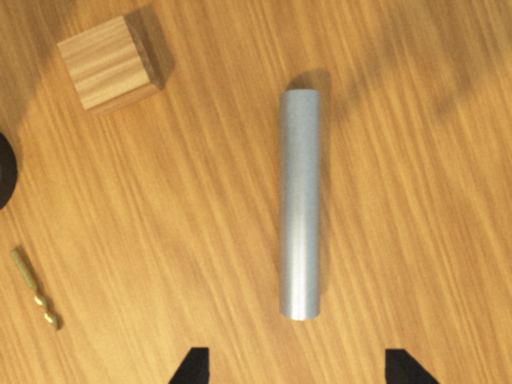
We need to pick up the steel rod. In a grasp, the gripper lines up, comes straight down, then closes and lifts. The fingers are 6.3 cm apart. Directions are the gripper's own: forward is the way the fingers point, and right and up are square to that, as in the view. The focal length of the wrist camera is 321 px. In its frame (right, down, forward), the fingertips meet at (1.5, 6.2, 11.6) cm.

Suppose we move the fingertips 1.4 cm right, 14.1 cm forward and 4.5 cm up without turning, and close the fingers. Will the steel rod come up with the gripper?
Yes

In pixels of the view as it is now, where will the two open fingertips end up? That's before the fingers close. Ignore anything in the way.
(258, 204) and (338, 204)

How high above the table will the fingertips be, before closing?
1.3 cm
